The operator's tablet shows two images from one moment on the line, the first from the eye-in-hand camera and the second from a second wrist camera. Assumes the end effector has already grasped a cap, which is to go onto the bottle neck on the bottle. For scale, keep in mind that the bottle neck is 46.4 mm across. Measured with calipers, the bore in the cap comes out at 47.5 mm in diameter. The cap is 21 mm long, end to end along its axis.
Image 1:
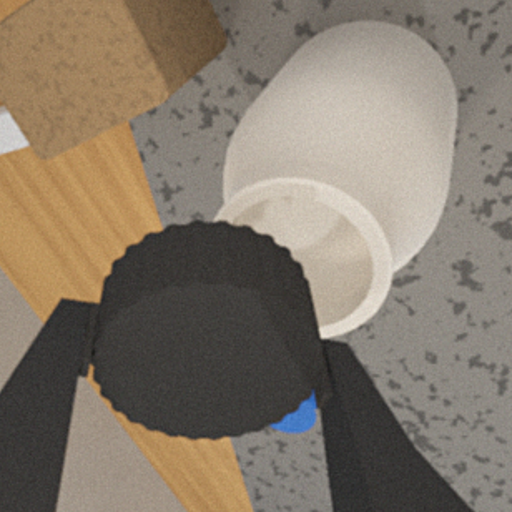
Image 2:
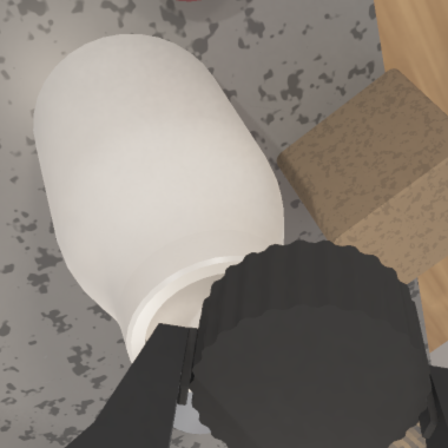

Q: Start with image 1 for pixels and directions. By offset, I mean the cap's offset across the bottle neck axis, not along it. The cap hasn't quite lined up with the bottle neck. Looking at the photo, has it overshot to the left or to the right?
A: It has overshot to the left.
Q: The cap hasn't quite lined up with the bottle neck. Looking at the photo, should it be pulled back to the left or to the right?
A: It should be pulled back to the right.
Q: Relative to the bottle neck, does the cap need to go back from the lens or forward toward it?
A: Forward toward the lens, 12.8 mm.
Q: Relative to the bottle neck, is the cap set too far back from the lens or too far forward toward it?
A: Too far back from the lens, 12.8 mm.
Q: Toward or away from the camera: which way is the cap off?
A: Away from the camera
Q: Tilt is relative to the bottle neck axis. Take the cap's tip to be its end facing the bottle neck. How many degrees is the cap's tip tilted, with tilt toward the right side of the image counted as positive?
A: -21.1°
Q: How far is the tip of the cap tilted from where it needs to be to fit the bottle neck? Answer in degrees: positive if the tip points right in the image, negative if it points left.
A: -21.1°
